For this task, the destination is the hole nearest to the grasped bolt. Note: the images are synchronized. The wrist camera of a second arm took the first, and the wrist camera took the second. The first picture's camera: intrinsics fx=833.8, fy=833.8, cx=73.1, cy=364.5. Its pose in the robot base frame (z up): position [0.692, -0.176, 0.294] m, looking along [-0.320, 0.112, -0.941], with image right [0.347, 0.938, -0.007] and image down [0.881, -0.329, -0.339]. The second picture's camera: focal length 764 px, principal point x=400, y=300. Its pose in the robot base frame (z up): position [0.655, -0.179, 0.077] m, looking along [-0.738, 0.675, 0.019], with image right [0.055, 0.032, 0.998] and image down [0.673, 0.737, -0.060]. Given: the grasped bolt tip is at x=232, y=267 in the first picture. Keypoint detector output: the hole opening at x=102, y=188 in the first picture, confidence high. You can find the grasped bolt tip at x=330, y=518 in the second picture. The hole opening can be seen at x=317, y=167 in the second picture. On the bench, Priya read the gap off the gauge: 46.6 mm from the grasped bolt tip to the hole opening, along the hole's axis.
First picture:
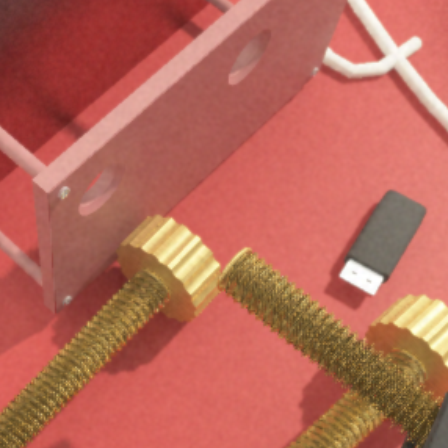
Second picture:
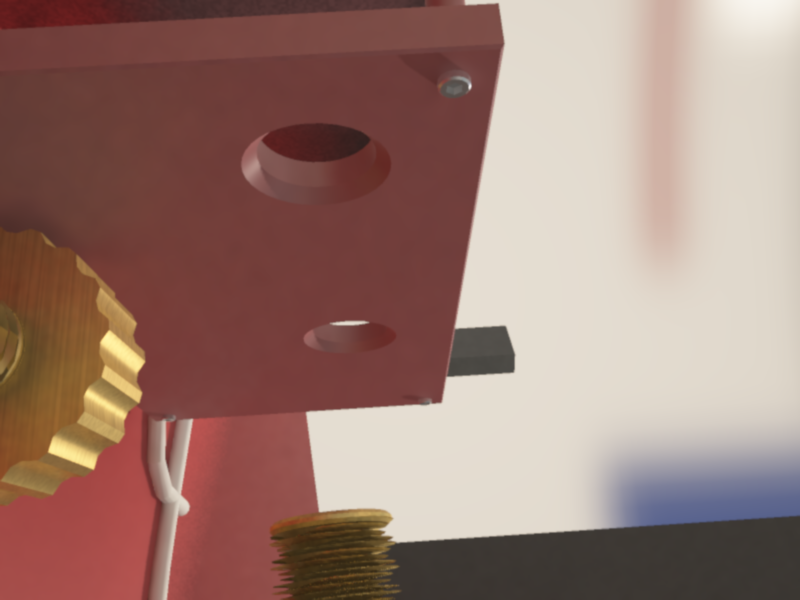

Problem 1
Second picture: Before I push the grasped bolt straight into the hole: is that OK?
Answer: No. Tilt the grasped bolt's tail end 3 degrees left, pivoting on its tip. Shift the grasped bolt 0.6 mm left and 8.0 mm to the near side. Then slide it straight in.
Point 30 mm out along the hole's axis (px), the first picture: x=173, y=249
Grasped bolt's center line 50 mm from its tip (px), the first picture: x=367, y=374
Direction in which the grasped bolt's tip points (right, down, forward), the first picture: [-0.71, -0.64, 0.29]
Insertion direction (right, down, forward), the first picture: [-0.71, -0.66, 0.24]
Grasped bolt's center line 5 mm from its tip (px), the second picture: x=334, y=560
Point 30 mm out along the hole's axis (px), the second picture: x=322, y=373
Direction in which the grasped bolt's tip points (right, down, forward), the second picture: [-0.12, -0.92, 0.38]
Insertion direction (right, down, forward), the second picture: [-0.06, -0.92, 0.38]
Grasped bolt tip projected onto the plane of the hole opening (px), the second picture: x=321, y=196
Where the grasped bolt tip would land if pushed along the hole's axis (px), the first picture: x=120, y=173
